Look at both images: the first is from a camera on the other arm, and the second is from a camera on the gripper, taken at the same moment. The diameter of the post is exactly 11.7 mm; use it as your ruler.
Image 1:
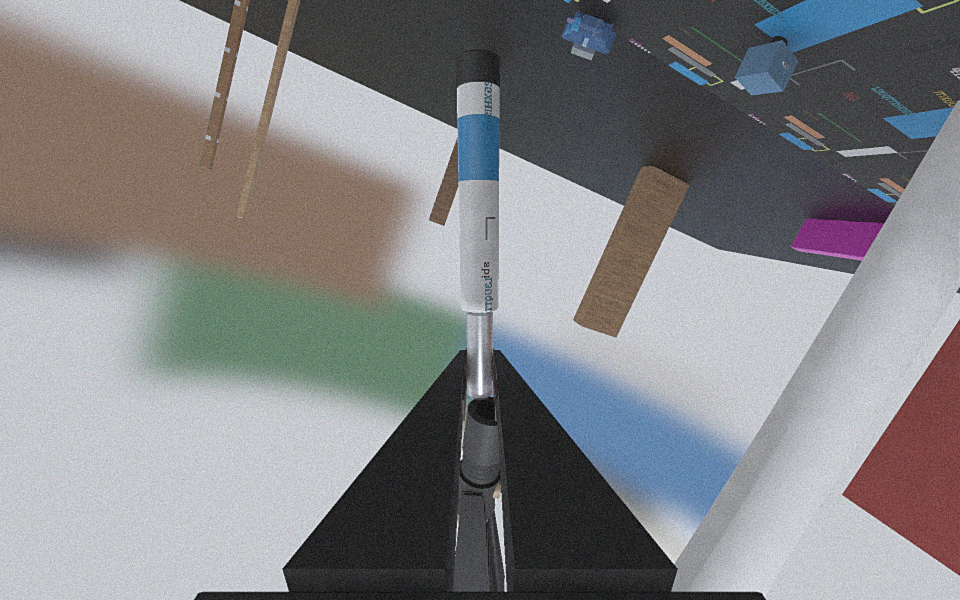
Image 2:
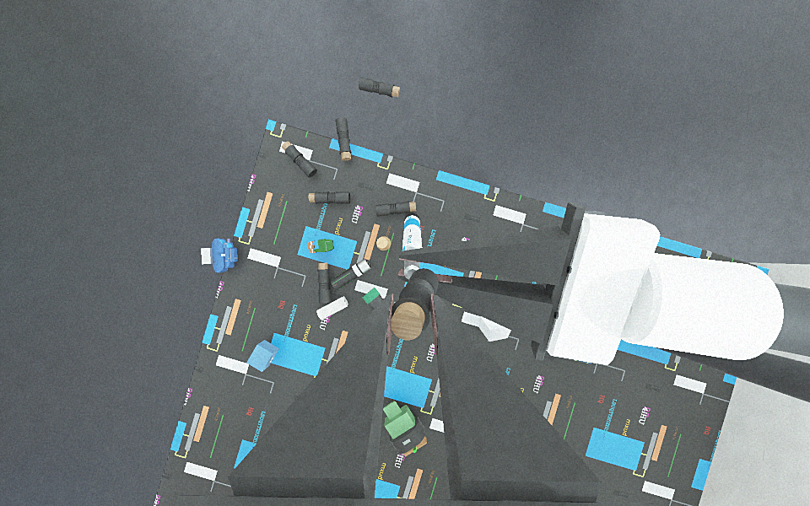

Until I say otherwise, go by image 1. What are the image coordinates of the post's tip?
(480, 396)

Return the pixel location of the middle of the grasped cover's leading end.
(489, 409)

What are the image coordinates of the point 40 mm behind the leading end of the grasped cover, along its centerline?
(478, 477)

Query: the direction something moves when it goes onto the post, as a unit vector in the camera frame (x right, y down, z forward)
[-0.01, -0.98, -0.20]

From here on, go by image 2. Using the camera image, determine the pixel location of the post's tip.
(412, 274)

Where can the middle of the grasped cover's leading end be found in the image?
(424, 281)

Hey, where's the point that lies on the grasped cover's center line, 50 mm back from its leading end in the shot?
(412, 310)

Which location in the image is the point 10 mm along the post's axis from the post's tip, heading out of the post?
(412, 280)

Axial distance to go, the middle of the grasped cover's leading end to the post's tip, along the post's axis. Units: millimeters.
2.2 mm

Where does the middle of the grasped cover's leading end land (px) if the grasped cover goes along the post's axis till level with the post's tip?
(424, 280)

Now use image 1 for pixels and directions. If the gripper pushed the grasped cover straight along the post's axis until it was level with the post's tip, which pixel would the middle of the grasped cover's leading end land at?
(489, 405)

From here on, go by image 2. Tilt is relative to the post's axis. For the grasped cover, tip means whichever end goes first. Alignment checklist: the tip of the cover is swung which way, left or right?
right

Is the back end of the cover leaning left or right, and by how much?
Left, 9°

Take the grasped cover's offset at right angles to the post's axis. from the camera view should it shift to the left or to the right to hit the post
to the left

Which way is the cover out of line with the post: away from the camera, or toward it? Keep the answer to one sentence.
It is out of line away from the camera.

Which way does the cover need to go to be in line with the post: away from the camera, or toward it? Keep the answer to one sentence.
It needs to go toward the camera.

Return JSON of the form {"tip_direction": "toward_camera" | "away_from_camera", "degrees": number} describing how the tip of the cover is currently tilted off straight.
{"tip_direction": "away_from_camera", "degrees": 9}

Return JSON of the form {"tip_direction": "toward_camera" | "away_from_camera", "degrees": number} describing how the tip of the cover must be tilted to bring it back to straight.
{"tip_direction": "toward_camera", "degrees": 9}

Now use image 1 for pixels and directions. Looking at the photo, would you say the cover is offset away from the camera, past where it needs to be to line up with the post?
No

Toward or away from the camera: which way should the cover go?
Away from the camera
